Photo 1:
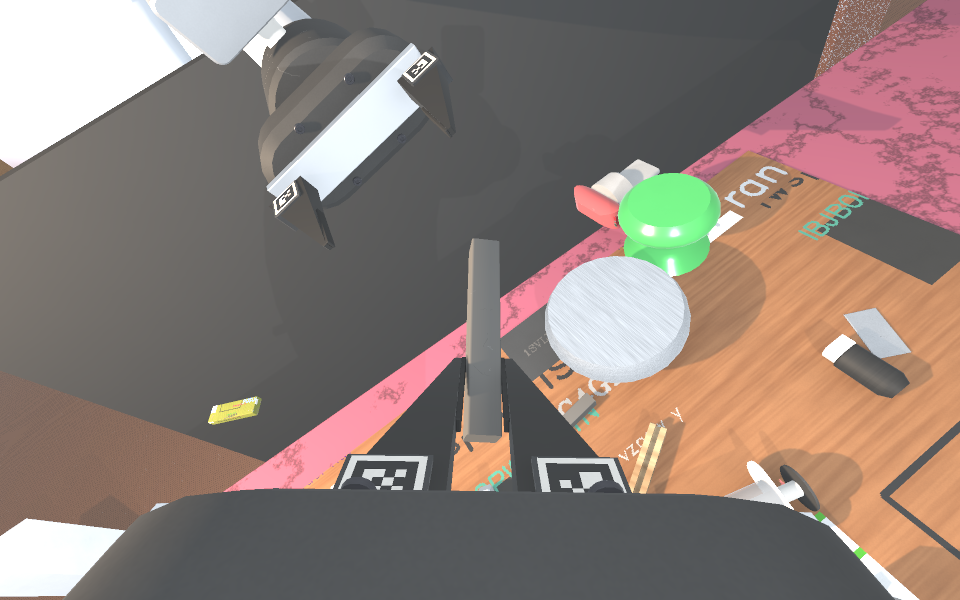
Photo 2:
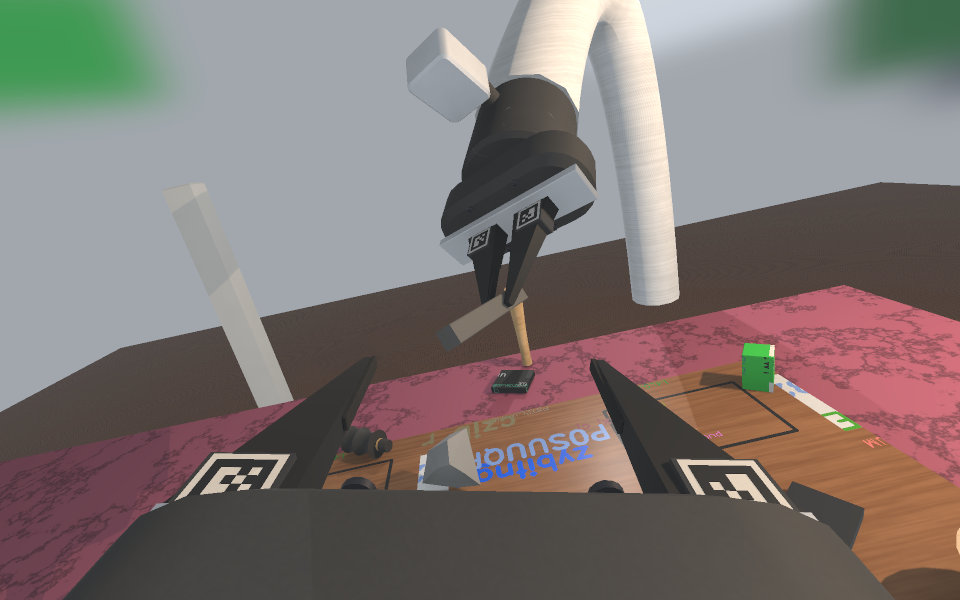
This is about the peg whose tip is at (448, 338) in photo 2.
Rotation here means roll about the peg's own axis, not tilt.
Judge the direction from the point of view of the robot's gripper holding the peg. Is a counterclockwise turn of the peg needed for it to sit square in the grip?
yes
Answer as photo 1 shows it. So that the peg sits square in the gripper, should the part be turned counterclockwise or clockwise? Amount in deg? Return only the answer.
9 degrees counterclockwise
